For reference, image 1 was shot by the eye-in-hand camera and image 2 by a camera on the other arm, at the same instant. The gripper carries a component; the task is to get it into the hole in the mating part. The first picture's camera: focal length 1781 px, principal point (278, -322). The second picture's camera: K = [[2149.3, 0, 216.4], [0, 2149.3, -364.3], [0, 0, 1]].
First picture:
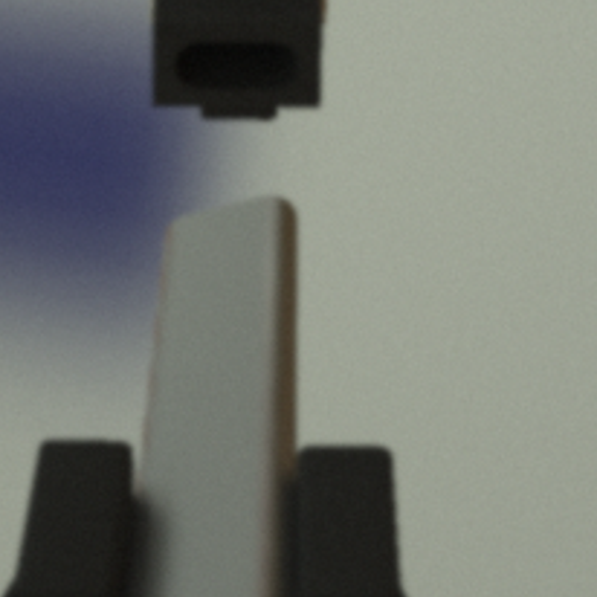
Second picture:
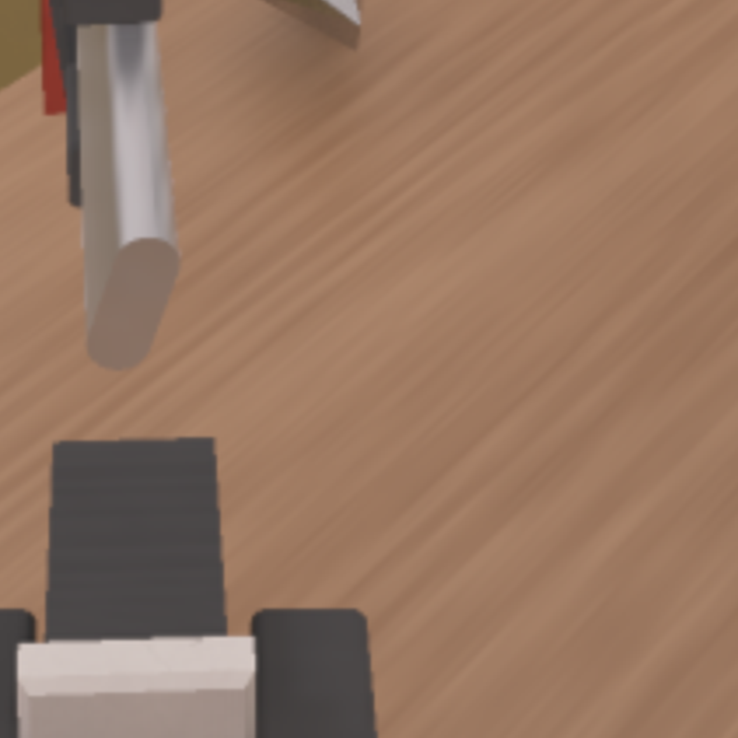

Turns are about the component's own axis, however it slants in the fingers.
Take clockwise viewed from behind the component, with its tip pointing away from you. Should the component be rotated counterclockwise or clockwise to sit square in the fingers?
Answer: clockwise
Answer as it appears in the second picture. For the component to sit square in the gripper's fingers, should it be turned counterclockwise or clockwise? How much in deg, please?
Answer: counterclockwise, 18 degrees
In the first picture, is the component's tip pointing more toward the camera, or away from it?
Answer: away
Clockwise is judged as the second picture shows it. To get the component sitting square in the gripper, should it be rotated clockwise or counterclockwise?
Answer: counterclockwise
